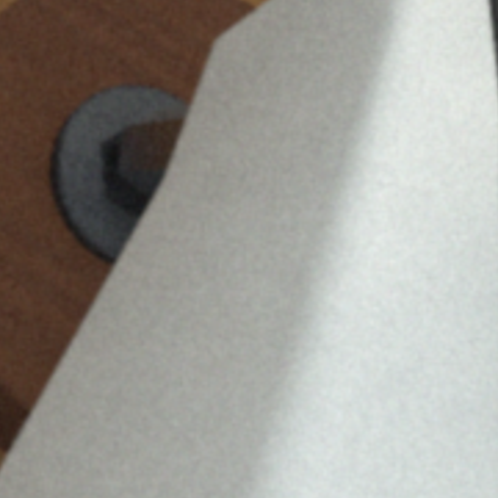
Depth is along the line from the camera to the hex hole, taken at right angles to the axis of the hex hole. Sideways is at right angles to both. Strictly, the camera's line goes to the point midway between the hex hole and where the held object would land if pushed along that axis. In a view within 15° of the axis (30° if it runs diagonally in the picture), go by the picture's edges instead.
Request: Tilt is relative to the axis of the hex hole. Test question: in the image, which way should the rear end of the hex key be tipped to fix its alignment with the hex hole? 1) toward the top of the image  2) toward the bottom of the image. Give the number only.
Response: 1

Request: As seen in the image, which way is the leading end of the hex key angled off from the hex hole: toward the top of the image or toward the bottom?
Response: top

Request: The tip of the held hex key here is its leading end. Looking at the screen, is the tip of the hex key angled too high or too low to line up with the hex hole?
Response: Too high

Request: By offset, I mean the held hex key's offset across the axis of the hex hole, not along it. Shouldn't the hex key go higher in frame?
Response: No

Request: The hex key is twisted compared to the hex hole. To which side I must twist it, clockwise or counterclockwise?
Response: Counterclockwise

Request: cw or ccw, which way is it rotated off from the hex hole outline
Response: cw
